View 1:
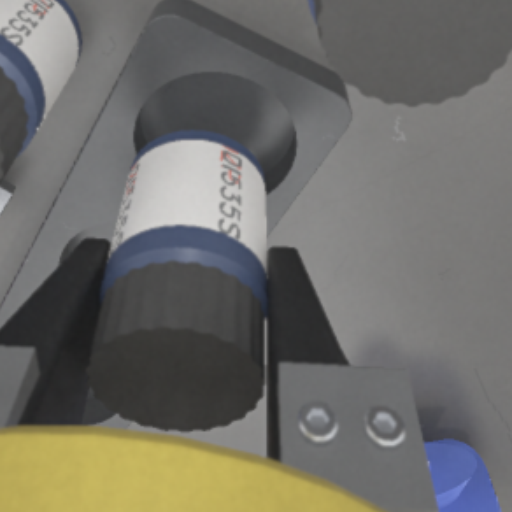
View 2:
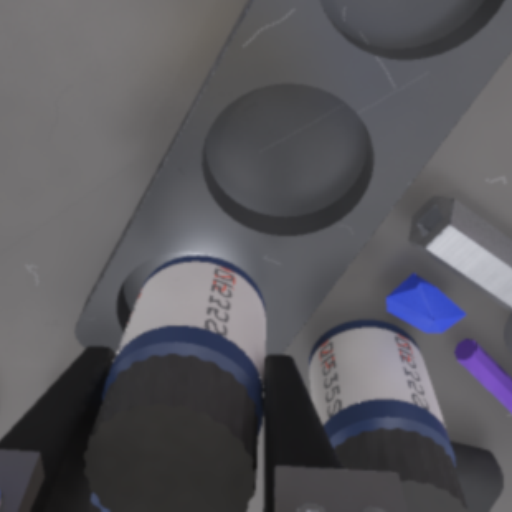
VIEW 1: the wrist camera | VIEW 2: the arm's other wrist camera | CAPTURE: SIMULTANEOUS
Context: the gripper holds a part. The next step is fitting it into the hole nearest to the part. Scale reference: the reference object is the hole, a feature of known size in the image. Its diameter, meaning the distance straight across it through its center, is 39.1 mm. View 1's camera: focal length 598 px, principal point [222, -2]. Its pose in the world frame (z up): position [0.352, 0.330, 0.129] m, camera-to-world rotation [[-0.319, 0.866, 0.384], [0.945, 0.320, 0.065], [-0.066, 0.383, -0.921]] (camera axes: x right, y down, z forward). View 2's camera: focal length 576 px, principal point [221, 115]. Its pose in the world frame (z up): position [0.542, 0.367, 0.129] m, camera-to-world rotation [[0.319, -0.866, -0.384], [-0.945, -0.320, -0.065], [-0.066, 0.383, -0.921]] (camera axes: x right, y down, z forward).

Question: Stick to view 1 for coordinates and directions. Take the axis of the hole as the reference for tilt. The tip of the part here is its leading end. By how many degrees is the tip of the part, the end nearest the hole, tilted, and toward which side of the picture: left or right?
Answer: 2.1° to the left
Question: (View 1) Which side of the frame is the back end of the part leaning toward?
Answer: Right
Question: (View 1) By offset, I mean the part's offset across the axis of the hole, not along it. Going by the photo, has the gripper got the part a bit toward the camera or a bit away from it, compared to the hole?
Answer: A bit away from the camera, 6.9 mm.
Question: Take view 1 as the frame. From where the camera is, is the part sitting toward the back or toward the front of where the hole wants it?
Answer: back
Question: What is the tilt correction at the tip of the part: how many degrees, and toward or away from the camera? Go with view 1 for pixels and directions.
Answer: 5.1° away from the camera
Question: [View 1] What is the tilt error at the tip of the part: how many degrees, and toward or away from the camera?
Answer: 5.1° toward the camera
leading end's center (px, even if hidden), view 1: [197, 176]
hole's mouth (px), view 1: [214, 143]
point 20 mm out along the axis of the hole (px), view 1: [206, 202]
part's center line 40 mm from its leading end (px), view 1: [179, 342]
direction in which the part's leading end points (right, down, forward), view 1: [0.04, -0.47, 0.88]
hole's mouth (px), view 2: [190, 314]
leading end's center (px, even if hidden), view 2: [202, 306]
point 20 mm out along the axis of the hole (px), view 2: [180, 375]
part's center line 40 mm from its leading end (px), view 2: [175, 440]
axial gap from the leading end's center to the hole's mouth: 4.3 mm
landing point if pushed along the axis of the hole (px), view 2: [204, 294]
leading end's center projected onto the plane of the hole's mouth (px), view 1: [199, 165]
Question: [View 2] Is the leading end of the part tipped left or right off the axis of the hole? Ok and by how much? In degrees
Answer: right, 2.1°
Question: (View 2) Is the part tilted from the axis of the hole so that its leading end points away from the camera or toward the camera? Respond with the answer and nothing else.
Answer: away
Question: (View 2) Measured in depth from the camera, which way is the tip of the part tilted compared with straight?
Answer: Away from the camera
